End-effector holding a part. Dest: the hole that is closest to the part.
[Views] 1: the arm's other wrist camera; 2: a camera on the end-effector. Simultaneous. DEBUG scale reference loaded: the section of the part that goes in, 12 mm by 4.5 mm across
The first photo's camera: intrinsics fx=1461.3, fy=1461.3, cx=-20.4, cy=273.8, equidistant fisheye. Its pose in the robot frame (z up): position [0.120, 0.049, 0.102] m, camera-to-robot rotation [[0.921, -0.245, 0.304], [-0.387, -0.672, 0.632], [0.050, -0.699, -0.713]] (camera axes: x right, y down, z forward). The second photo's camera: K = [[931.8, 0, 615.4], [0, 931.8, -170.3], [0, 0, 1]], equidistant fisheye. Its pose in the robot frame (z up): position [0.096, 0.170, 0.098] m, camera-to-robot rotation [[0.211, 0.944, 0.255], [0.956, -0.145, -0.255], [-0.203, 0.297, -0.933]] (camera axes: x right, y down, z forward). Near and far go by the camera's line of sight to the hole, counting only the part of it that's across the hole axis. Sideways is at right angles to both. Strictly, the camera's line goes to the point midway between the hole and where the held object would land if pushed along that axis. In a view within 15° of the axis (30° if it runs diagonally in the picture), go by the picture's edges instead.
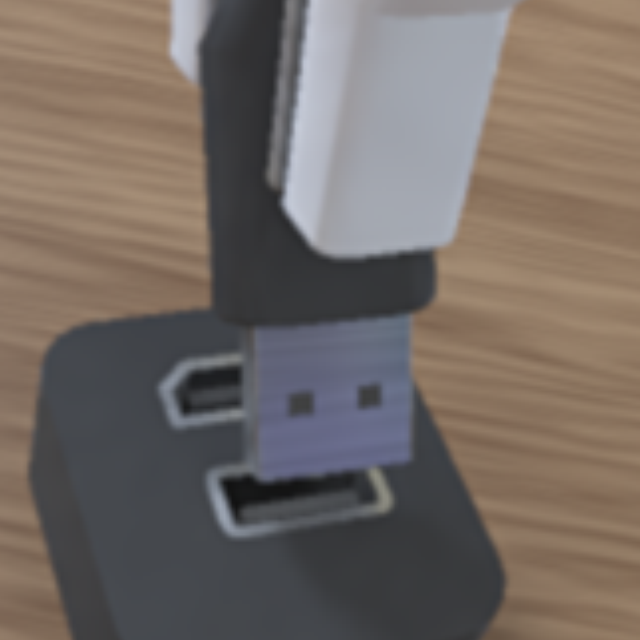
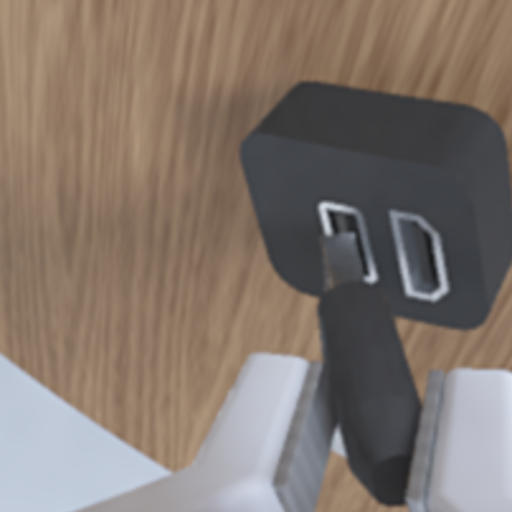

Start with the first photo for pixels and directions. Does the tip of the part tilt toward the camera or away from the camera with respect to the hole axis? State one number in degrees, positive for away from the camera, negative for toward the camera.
-29
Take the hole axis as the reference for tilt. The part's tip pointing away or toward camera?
toward
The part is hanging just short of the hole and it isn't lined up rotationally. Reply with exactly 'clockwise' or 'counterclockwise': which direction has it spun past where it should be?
clockwise
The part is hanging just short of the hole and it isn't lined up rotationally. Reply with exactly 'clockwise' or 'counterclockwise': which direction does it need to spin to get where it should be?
counterclockwise
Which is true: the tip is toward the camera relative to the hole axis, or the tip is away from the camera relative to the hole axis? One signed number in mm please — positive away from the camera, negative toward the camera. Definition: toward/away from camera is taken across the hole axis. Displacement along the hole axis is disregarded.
0.7
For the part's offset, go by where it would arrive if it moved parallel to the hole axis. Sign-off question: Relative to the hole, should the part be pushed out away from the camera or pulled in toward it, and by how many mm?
In toward the camera, 0.7 mm
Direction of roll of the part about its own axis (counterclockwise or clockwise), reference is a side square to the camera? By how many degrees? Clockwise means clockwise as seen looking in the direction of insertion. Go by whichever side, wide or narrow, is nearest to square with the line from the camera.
16° counterclockwise
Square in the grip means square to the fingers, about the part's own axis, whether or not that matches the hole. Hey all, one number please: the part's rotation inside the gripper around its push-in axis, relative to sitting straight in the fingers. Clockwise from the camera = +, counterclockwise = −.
8°
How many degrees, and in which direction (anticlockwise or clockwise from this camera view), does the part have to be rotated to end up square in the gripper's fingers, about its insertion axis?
8°, anticlockwise
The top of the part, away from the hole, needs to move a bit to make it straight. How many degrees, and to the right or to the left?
20° to the right
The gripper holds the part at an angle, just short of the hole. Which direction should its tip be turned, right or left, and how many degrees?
Left, 20 degrees
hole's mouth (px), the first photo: [299, 490]
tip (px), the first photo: [327, 464]
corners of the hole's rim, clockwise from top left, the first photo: [215, 478], [360, 454], [382, 502], [234, 528]
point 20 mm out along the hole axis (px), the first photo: [362, 313]
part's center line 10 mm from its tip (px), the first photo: [325, 335]
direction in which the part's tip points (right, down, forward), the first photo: [0.08, 0.98, 0.20]
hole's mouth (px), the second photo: [348, 243]
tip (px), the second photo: [338, 265]
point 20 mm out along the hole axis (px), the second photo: [282, 342]
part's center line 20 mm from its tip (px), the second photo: [365, 369]
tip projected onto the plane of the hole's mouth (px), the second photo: [348, 250]
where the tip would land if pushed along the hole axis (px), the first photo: [317, 490]
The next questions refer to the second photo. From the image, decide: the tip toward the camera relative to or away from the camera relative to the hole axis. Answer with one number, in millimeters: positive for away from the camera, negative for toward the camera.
1.3
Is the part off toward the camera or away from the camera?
away from the camera
